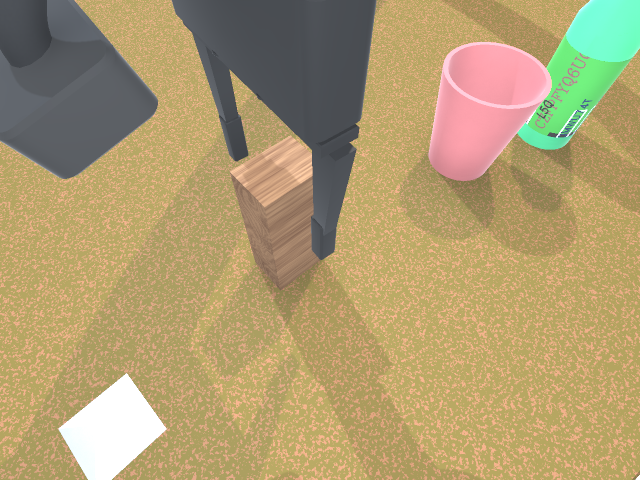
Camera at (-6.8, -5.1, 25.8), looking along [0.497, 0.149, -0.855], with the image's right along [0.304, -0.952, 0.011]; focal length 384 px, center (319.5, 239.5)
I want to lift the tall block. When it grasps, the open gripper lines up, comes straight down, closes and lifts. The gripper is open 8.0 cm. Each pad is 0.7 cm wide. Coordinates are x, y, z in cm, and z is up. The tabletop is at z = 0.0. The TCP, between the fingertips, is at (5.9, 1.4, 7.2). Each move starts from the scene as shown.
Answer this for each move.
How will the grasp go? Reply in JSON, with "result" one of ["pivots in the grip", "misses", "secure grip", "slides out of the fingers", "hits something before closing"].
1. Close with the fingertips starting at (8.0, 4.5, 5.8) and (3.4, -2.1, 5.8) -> {"result": "secure grip"}
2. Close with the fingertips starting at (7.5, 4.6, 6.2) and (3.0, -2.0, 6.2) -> {"result": "secure grip"}
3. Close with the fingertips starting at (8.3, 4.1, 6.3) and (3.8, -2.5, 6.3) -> {"result": "secure grip"}
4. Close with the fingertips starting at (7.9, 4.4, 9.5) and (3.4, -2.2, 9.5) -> {"result": "secure grip"}
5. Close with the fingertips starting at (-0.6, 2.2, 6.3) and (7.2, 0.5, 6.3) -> {"result": "hits something before closing"}
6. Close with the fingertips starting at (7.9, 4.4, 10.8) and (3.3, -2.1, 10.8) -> {"result": "misses"}
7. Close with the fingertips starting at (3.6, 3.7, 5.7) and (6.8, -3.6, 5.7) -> {"result": "slides out of the fingers"}
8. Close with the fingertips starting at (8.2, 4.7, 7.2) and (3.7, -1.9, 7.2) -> {"result": "secure grip"}
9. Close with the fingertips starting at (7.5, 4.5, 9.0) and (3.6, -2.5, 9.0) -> {"result": "secure grip"}
